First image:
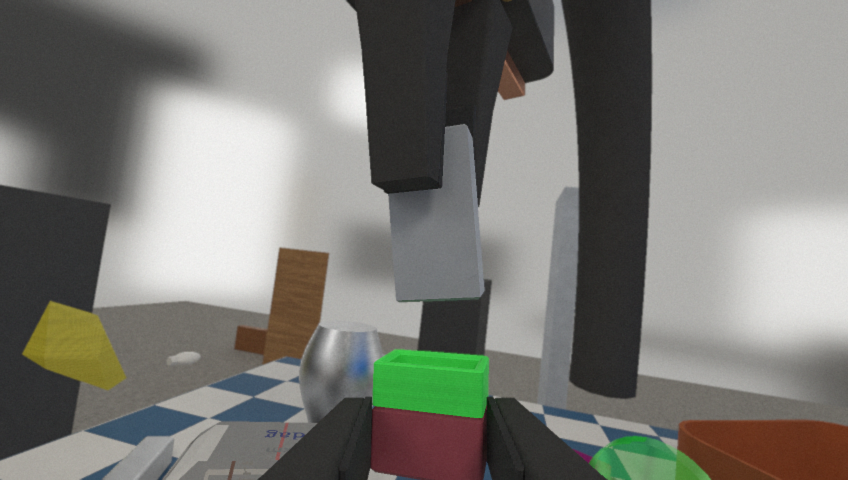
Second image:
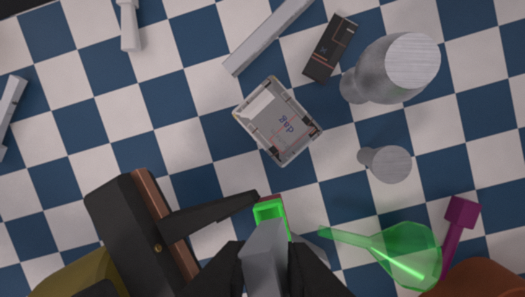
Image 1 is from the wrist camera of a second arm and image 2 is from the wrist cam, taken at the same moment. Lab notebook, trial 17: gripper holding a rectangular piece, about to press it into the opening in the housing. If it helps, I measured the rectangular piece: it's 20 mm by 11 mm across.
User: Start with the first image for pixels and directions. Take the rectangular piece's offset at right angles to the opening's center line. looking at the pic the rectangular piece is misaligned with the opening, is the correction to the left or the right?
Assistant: to the left
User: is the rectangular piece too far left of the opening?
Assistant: no
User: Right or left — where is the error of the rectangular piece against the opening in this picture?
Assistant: Right
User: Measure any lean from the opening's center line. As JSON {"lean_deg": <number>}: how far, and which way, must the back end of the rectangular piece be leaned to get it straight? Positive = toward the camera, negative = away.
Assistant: {"lean_deg": -4.1}
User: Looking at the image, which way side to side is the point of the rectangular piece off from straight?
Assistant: Right
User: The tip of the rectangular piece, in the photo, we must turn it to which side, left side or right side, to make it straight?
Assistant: left
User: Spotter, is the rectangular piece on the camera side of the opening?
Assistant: No
